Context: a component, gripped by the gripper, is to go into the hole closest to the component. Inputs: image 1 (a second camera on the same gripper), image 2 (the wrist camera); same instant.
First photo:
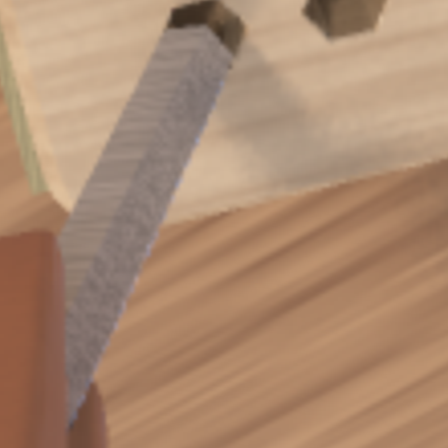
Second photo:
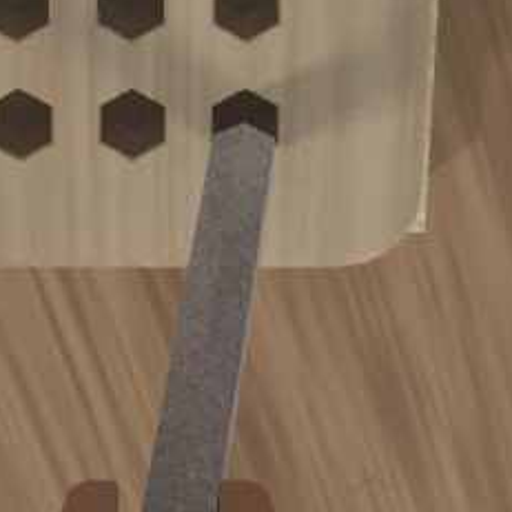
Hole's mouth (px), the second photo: (244, 124)
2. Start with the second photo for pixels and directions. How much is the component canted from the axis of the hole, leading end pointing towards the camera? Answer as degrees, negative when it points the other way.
16
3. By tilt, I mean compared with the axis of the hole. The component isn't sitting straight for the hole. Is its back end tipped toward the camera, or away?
Away
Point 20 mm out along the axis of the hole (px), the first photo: (248, 206)
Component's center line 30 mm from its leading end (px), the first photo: (80, 296)
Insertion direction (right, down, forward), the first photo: [-0.07, -0.53, 0.84]
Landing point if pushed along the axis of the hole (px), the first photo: (188, 40)
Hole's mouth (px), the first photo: (203, 37)
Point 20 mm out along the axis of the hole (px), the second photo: (254, 233)
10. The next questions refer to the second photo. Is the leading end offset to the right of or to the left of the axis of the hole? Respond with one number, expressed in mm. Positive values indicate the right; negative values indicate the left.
0
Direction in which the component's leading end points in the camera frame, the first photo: [0.24, -0.46, 0.85]
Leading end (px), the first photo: (193, 59)
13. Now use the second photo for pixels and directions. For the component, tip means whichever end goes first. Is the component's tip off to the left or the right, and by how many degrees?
The right, 9°
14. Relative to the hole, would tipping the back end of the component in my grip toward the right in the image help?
Yes
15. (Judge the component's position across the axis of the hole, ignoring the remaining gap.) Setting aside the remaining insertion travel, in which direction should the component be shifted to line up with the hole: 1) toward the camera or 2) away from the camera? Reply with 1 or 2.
1
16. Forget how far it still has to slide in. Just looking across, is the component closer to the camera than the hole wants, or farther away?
farther away
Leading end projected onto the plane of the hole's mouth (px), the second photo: (243, 136)
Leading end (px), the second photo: (244, 148)
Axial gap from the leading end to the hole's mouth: 2 mm
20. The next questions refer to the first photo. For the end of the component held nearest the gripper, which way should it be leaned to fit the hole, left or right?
right
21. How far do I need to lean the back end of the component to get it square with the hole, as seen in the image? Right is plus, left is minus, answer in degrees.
17°
